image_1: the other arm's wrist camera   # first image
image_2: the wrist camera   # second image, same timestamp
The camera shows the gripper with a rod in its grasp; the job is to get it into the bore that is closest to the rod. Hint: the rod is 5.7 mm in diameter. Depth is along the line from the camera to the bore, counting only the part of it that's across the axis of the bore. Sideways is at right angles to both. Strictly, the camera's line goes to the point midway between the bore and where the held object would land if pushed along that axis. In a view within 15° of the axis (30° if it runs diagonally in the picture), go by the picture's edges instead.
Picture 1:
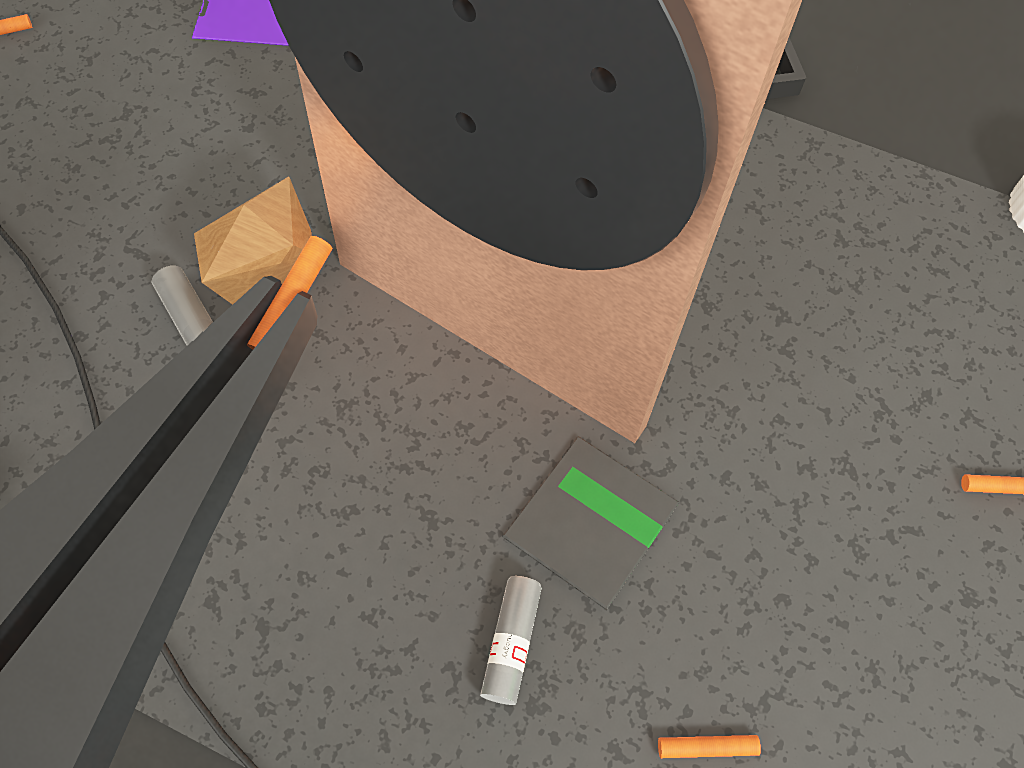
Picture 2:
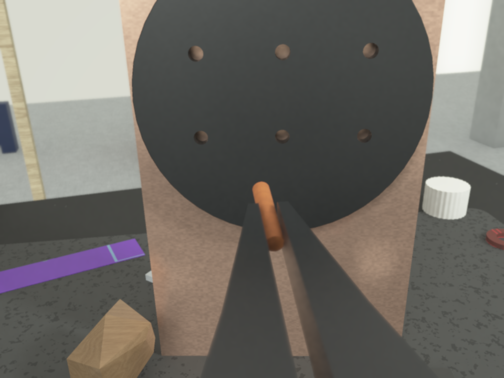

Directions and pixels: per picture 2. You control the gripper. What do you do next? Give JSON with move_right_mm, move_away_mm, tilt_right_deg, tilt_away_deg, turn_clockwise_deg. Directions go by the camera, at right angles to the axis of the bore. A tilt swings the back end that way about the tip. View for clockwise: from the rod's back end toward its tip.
{"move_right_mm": 9.0, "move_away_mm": -4.3, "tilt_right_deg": -8, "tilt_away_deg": -11, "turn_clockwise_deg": 0}
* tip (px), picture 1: (321, 242)
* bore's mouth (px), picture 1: (465, 122)
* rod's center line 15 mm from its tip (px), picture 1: (289, 297)
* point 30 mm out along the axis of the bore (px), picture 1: (390, 203)
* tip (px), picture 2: (260, 189)
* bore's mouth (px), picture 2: (282, 136)
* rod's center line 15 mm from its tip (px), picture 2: (267, 215)
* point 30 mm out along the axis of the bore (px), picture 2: (285, 160)
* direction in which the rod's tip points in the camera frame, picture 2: [-0.12, -0.54, 0.83]
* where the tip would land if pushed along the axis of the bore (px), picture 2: (261, 147)
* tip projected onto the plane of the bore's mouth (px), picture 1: (437, 120)
